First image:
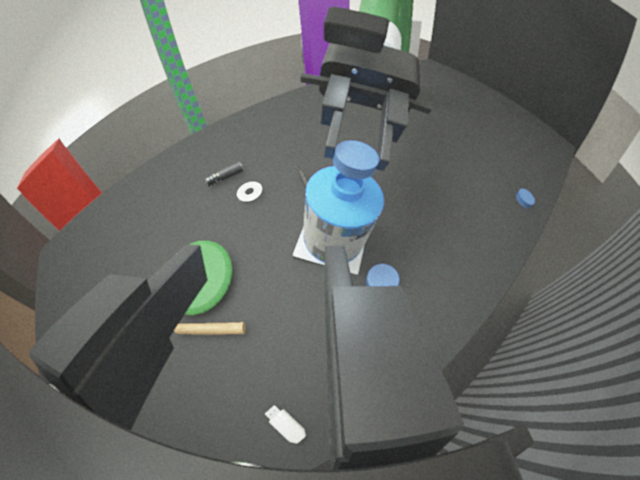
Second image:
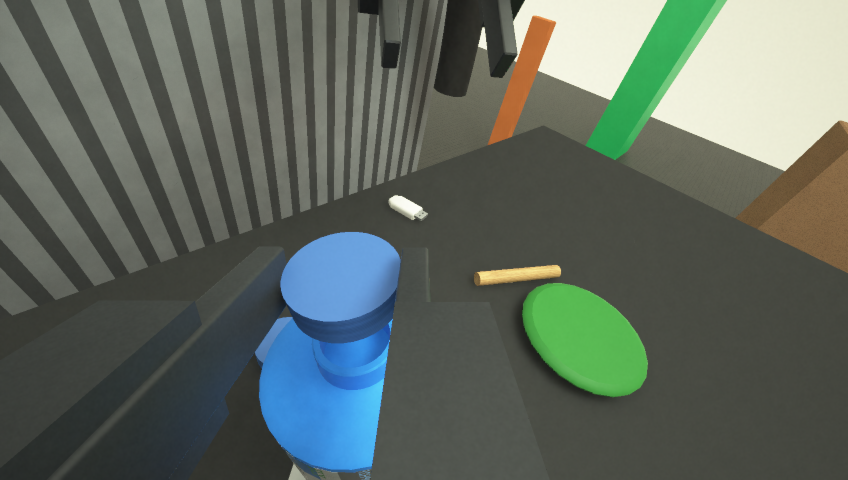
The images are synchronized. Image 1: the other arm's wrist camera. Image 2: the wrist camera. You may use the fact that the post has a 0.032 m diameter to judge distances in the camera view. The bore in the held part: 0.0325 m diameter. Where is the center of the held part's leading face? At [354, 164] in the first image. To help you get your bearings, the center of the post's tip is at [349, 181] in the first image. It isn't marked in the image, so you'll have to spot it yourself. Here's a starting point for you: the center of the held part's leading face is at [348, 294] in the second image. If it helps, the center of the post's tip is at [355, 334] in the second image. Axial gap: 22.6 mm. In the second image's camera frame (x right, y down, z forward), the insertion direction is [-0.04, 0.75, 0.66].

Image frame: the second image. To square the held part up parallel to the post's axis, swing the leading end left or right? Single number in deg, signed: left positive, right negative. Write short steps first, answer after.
Leading end at [348, 294]
10 mm back along its center line: [343, 274]
If it were straight, that would be at [344, 273]
The difference has a component of 1.1 px left
At about 3.29 px/mm, that's 1.1 / 3.29 = 0.3 mm
Its rear end leans asin(0.3 / 10) = 2° that way, so its leading end points right
So: 2
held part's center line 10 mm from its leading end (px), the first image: [356, 155]
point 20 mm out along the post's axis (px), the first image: [353, 165]
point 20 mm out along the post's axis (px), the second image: [349, 301]
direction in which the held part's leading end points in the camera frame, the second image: [-0.01, 0.74, 0.68]
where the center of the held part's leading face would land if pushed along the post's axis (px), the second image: [355, 332]
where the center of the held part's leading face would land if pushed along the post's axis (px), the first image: [349, 181]
